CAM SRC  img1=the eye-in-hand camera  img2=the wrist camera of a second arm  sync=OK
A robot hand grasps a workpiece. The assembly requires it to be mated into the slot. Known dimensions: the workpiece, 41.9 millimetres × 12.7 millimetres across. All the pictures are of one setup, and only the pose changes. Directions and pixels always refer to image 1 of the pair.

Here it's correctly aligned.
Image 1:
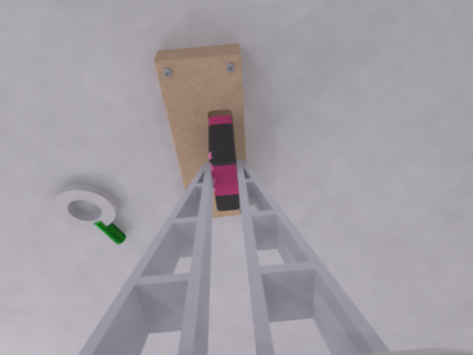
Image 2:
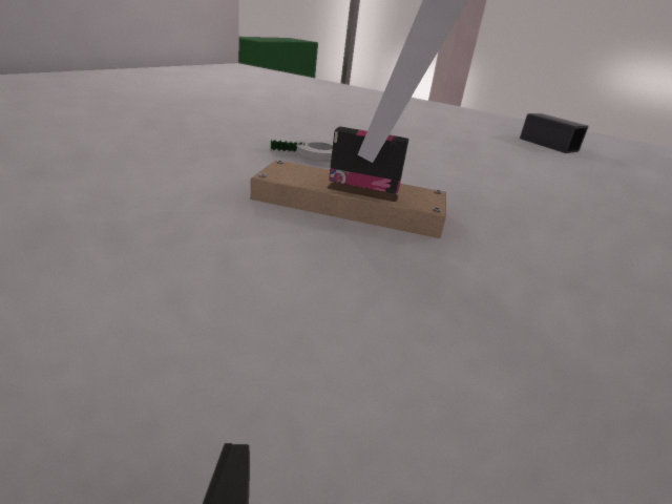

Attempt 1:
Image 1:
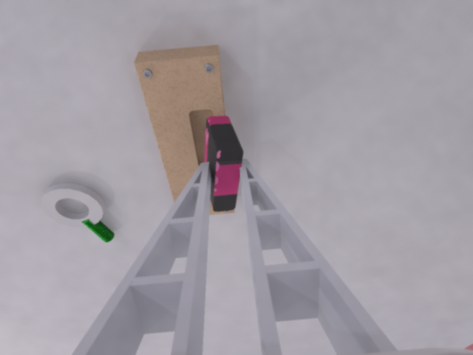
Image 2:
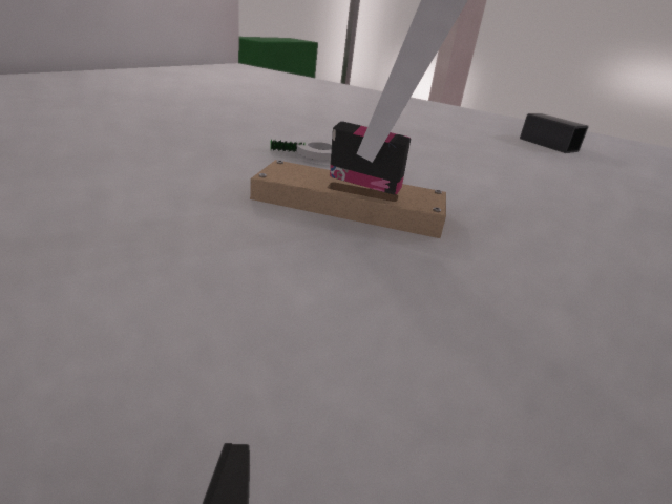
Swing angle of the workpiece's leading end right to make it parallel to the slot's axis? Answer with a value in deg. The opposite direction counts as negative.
10

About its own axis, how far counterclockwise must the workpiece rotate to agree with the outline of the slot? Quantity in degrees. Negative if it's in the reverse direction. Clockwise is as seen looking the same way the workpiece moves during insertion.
10

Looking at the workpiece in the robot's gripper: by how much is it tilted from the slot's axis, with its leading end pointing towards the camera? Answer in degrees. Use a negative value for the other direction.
-1

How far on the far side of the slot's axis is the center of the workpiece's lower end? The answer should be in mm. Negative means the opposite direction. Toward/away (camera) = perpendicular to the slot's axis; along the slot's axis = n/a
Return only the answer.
-2.0

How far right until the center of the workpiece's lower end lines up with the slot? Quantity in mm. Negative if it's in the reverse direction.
-5.9

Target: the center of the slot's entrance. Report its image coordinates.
(205, 141)

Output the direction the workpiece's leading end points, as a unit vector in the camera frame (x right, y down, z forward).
[-0.24, -0.66, 0.71]

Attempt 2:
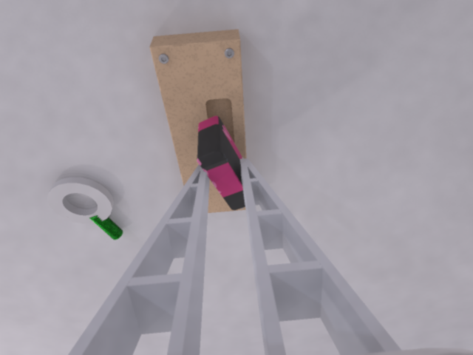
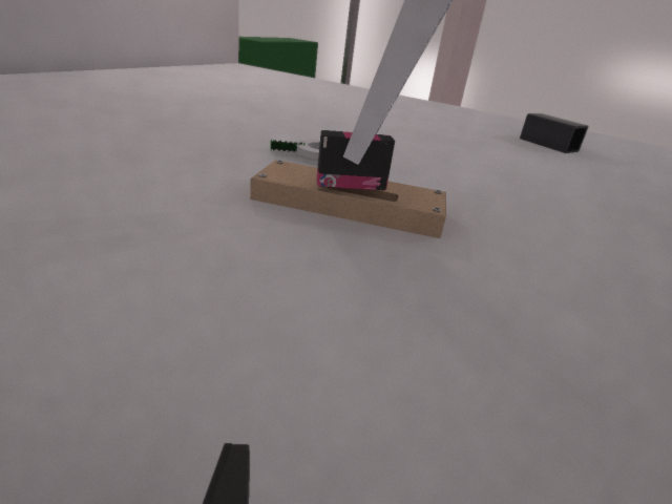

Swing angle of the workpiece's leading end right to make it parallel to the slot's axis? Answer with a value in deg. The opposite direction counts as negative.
1

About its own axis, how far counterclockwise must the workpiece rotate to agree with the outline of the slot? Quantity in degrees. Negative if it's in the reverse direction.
-21

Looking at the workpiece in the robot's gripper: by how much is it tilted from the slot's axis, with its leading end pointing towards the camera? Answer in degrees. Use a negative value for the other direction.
0

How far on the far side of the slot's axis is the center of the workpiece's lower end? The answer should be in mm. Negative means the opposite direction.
7.4

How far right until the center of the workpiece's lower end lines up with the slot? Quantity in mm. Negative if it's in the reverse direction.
-1.1

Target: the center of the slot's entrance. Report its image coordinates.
(221, 133)

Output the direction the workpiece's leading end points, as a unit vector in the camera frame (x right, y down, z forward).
[-0.07, -0.68, 0.73]

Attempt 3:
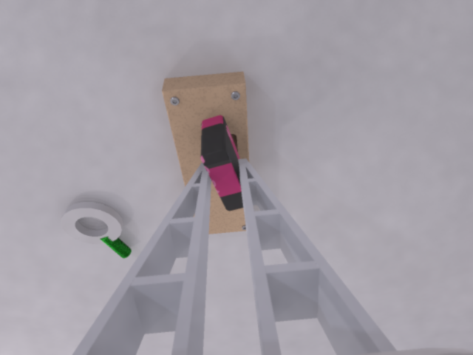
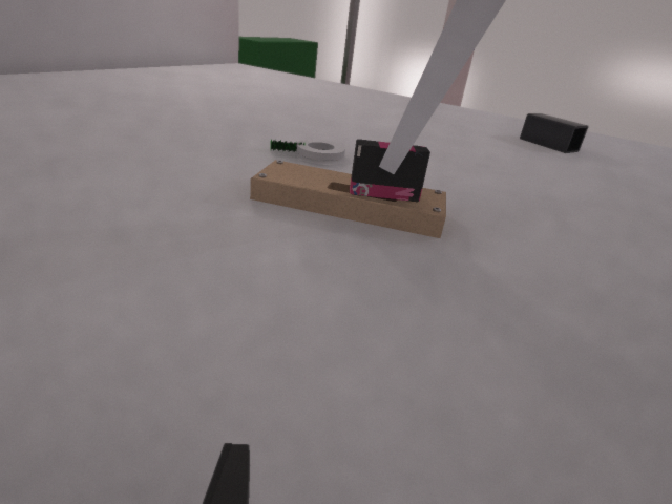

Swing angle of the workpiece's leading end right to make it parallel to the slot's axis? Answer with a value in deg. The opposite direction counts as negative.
0

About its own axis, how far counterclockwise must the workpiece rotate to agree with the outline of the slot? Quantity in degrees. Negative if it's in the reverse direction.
-13

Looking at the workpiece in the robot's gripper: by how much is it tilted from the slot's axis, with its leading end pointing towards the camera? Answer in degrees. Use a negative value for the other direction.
0

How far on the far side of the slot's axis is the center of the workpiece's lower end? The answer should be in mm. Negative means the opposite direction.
-12.9

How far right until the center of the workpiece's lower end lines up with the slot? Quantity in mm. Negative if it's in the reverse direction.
1.4

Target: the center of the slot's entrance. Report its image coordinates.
(227, 163)

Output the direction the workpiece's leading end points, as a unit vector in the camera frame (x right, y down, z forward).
[-0.07, -0.68, 0.73]

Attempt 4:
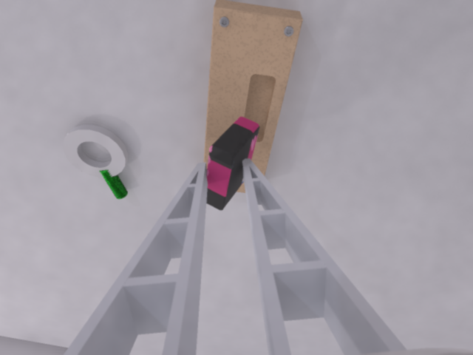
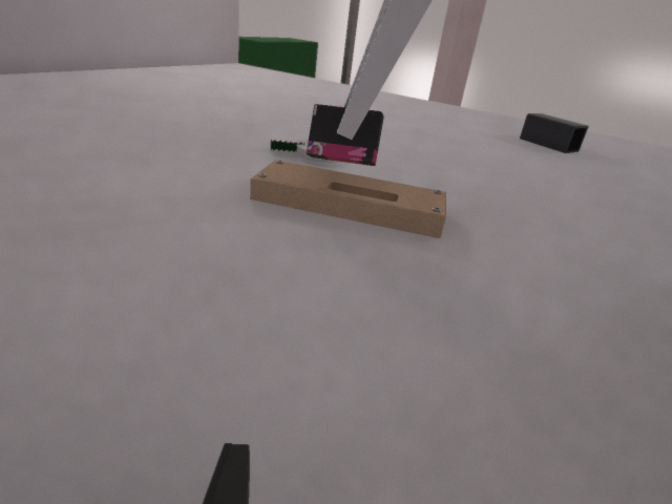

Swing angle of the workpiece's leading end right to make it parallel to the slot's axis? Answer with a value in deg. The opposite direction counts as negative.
-25

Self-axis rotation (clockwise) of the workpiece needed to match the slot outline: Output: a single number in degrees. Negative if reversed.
-3

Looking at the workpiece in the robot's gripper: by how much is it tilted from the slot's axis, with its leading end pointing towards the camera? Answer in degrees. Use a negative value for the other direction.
-1

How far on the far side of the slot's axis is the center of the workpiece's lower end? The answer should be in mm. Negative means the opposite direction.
16.2

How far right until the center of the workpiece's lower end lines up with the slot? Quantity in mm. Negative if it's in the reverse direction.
7.3

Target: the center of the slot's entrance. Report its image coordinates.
(257, 110)

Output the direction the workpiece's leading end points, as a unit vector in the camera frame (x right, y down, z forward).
[0.46, -0.59, 0.67]

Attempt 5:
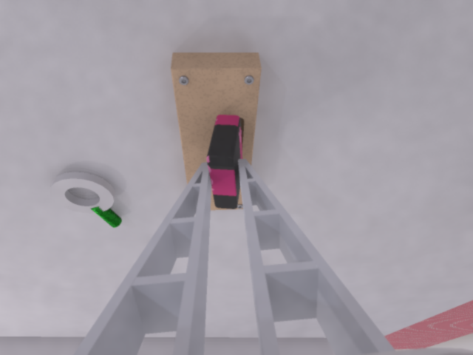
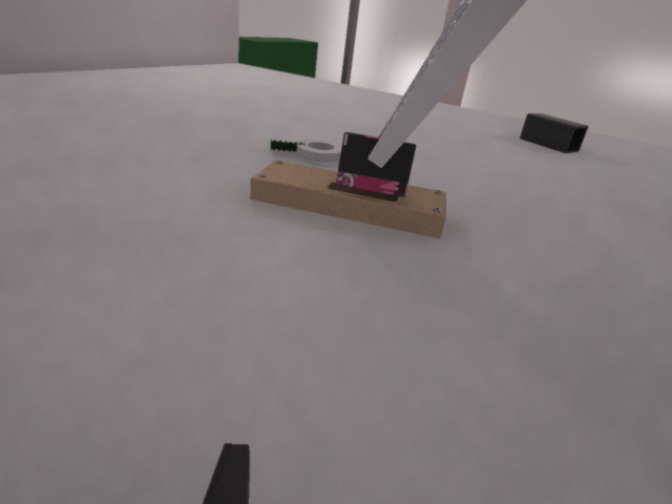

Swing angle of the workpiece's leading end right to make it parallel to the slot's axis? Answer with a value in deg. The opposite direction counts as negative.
-10

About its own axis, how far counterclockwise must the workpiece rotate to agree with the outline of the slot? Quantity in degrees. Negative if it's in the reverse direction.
-5

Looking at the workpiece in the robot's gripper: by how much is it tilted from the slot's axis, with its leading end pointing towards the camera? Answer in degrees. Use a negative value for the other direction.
-1

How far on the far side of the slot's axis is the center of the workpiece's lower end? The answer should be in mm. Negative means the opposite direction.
-4.3

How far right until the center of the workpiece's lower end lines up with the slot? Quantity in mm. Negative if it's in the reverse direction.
0.0

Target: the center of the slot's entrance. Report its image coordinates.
(231, 146)

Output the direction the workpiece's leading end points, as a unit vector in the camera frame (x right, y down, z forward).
[0.12, -0.76, 0.64]
